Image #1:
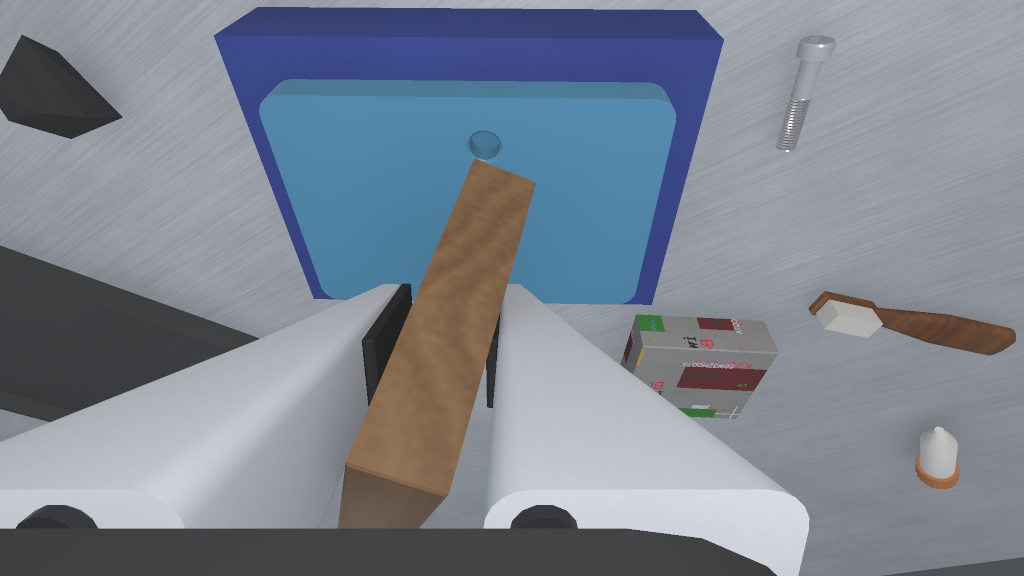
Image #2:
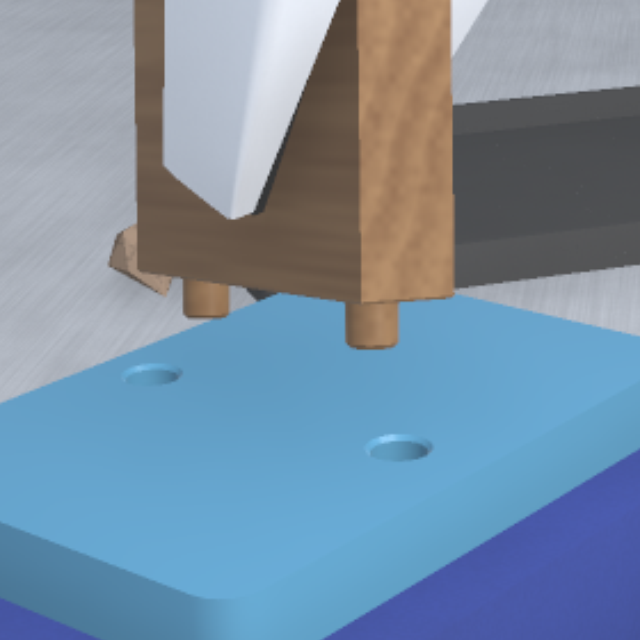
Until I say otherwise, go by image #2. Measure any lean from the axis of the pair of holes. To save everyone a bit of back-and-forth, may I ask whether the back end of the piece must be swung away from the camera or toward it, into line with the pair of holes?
Toward
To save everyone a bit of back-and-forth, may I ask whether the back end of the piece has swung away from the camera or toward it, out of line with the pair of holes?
Away
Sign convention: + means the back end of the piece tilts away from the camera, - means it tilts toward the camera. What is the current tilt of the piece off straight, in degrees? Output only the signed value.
+13.2
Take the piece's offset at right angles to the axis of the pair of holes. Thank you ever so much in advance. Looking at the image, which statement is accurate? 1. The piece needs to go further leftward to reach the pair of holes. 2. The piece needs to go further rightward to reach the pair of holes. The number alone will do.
1
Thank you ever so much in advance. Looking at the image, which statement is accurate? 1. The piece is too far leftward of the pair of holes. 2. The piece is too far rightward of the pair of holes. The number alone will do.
2
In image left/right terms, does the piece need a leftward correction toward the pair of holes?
Yes
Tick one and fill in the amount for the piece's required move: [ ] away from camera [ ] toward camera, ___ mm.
Toward camera, 0.6 mm
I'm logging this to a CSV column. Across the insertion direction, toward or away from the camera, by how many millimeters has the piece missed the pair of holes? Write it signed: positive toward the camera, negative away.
-0.6
